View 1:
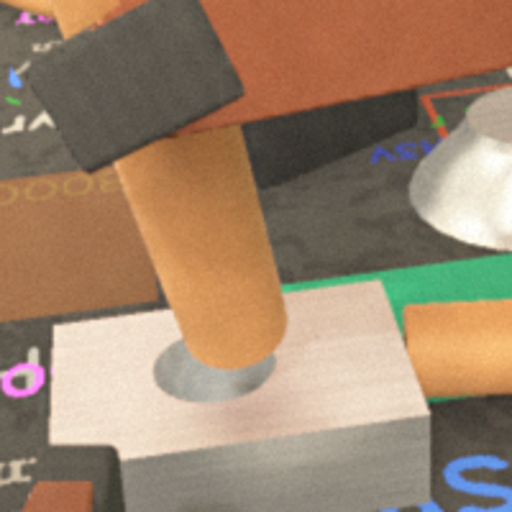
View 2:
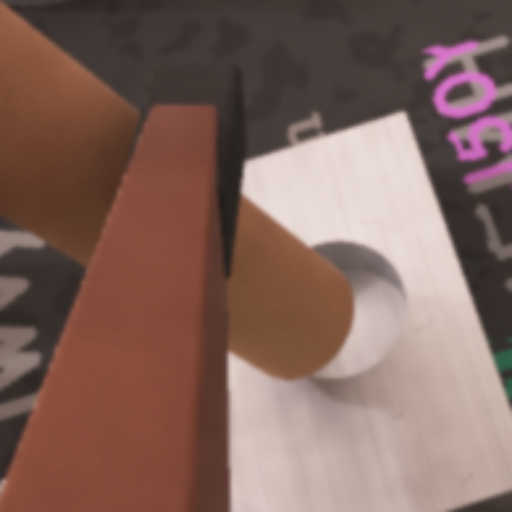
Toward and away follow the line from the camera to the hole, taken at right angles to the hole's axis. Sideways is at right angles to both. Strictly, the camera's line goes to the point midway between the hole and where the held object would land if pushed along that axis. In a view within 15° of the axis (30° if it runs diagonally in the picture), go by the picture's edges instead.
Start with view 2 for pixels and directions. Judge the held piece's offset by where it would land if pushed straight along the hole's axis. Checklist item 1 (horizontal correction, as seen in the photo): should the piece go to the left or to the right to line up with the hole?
Right

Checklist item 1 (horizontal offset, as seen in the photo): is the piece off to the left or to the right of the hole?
Left

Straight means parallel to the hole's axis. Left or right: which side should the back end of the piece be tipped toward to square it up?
Right

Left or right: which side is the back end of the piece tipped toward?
Left

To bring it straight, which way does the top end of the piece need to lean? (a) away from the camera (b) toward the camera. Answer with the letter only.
b

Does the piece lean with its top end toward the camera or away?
away

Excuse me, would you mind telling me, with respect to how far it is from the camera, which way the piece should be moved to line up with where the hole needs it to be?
Farther from the camera

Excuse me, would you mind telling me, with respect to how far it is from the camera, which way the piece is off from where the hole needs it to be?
Too near the camera

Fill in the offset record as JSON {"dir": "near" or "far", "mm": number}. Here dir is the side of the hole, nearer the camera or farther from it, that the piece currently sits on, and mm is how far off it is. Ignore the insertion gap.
{"dir": "near", "mm": 3.6}
